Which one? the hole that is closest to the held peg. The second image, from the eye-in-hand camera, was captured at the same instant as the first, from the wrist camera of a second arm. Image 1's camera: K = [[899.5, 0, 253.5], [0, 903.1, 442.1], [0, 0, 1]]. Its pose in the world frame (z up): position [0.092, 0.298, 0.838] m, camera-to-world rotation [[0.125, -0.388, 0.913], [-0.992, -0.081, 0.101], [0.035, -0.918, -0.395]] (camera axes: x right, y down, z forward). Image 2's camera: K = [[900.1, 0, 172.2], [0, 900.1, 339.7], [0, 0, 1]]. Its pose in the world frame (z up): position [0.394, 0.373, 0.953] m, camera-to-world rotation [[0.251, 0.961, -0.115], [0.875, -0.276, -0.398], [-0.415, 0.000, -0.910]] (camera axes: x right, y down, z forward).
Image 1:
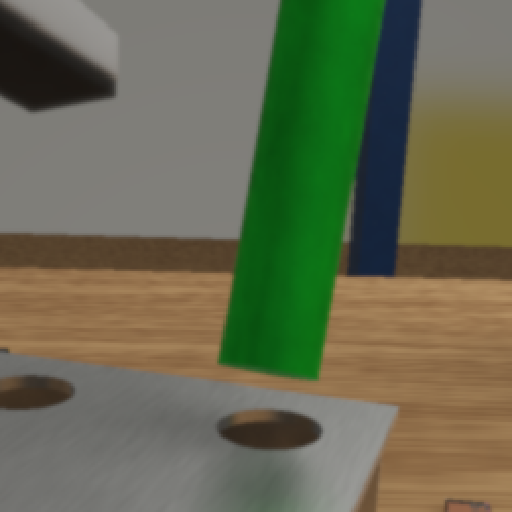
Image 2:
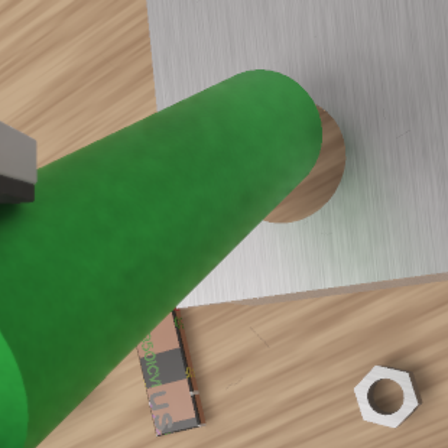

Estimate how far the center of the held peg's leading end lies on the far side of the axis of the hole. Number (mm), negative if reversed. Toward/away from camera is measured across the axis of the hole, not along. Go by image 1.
-2.6
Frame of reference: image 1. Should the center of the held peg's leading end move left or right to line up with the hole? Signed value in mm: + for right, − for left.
1.1
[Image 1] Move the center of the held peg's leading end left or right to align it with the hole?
Right
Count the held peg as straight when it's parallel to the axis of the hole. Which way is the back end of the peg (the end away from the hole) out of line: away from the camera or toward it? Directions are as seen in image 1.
Away from the camera
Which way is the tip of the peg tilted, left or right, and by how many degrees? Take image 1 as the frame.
Left, 7 degrees
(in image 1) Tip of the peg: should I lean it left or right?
Right.
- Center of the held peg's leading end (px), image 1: (268, 372)
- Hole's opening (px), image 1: (269, 428)
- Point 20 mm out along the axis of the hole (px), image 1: (272, 362)
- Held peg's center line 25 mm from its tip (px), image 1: (283, 283)
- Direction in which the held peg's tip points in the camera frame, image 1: [-0.17, 0.98, 0.02]
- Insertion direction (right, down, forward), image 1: [-0.03, 0.92, 0.40]
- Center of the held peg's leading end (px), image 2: (260, 134)
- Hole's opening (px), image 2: (283, 160)
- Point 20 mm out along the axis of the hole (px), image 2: (257, 144)
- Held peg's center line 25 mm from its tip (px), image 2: (226, 158)
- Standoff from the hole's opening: 18.0 mm
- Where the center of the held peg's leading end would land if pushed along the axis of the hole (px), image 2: (284, 149)
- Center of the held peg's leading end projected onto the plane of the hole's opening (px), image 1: (265, 431)
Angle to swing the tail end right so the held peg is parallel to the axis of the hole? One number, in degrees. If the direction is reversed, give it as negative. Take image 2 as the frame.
-1
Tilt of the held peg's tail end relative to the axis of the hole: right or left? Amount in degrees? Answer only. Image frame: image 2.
Right, 1°
